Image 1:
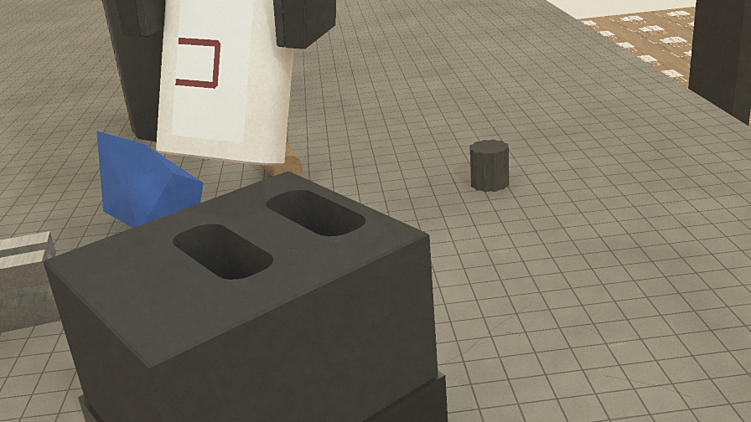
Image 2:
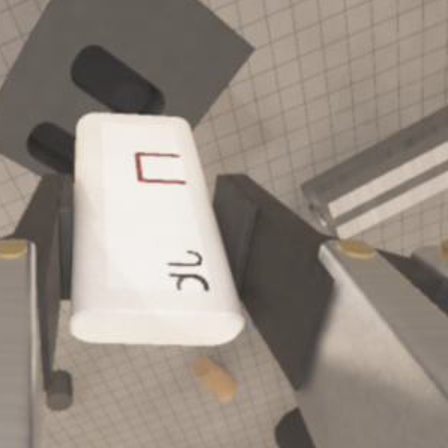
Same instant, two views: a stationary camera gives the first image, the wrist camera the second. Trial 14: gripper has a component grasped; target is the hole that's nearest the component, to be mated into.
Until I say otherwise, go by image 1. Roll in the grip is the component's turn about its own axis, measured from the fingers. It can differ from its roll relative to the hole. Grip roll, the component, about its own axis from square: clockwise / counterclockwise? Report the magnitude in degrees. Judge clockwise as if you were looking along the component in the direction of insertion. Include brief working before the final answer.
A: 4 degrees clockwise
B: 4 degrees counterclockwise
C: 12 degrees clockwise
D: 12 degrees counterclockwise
Across its tip, its midline runs from (165, 151) to (277, 165)
Square in the fingers, that would run from (162, 151) to (279, 165)
So it's rolled about 4° clockwise
So: A

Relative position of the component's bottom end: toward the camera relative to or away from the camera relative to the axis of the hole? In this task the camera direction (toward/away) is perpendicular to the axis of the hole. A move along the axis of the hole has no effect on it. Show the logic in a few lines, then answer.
Image 1: tip at (219, 158), hole at (221, 249)
Image 2: tip at (132, 133), hole at (119, 88)
Let g be the gap along the axis, d the offset away from image 1's camera, and s the offset to the right in image 1
s ≈ 3.9 mm
In image 1 it looks 23.2 mm out along the axis: 0.89 g + 0.45 d = 23.2
In image 2 it looks 12.6 mm out along the axis: 0.21 g + 0.95 d - 0.21 s = 12.6
Solving: g = 21.3 mm, d = 9.4 mm
So: Away

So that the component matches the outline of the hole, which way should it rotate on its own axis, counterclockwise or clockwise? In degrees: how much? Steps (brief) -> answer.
Across its tip, its midline runs from (165, 151) to (277, 165)
Matched to the hole, that would run from (190, 152) to (252, 165)
So it's rolled about 31° counterclockwise
So: Clockwise, 31 degrees

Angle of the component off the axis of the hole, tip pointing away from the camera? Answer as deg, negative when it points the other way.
-16
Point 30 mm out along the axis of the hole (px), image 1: (200, 140)
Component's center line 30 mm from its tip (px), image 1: (228, 40)
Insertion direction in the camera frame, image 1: [0.08, 0.90, 0.43]
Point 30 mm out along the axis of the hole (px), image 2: (134, 106)
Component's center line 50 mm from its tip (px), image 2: (149, 269)
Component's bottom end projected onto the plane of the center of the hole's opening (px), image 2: (122, 117)
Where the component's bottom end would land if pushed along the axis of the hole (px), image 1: (233, 231)

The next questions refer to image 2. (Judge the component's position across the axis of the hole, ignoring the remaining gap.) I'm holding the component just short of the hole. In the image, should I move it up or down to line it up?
up
